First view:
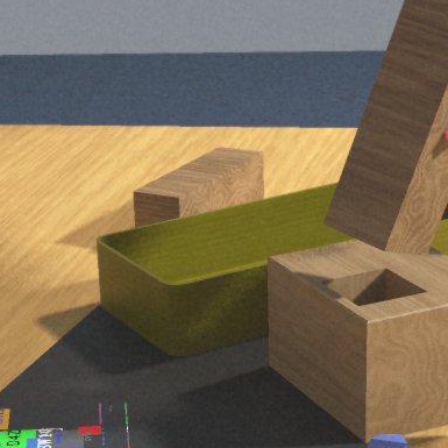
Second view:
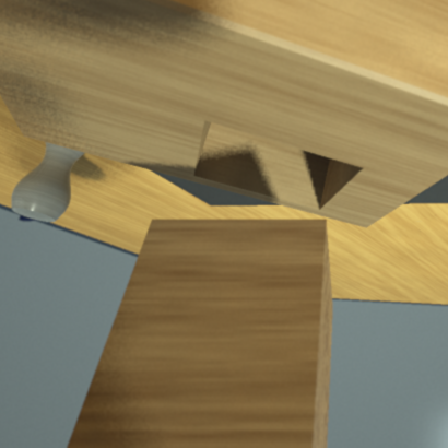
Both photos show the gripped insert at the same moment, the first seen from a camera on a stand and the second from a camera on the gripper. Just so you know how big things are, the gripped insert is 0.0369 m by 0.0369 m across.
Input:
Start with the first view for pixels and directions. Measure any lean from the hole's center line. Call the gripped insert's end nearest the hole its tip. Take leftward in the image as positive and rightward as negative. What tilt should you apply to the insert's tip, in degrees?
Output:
-19°

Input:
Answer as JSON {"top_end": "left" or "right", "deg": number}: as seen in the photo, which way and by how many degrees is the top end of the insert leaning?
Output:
{"top_end": "right", "deg": 19}

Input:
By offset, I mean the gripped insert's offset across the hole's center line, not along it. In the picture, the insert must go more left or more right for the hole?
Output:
More left

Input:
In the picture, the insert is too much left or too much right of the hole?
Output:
Too much right

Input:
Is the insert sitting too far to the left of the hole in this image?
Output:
No

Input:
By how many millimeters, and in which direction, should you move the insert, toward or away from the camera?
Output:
1.0 mm away from the camera

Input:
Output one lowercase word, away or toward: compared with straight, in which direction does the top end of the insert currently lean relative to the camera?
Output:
away
